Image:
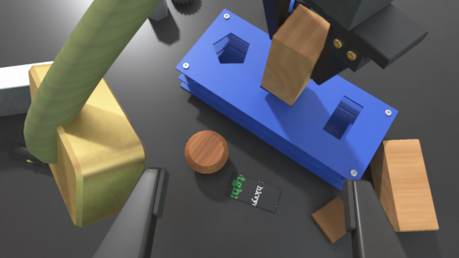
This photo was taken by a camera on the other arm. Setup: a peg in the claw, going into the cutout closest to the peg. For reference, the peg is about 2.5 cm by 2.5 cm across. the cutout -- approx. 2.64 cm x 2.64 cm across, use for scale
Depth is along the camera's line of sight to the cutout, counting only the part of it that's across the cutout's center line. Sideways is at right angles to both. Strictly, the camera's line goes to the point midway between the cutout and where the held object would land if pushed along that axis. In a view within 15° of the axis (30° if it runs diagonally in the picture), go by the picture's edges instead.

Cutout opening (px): [285, 82]
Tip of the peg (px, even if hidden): [286, 82]
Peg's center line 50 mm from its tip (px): [302, 42]
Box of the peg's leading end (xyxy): [262, 61, 309, 105]
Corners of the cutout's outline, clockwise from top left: [279, 59], [311, 78], [291, 107], [259, 86]
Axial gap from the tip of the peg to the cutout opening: 5.9 mm
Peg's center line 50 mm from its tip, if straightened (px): [302, 42]
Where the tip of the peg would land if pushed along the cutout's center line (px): [284, 86]

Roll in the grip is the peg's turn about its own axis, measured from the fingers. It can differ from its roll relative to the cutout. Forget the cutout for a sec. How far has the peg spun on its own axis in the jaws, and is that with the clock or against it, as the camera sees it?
16 degrees against the clock

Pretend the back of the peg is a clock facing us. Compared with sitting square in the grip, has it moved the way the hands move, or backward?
It has moved backward, 16°.

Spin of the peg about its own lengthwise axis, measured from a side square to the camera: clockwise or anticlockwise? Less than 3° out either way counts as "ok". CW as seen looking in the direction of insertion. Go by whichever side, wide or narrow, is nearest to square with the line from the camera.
Clockwise

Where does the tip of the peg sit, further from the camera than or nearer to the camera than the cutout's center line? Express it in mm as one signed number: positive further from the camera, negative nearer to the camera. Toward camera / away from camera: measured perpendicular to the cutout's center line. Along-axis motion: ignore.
-3.2

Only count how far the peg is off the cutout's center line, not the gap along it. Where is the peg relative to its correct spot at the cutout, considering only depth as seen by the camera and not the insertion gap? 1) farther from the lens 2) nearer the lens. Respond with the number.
2
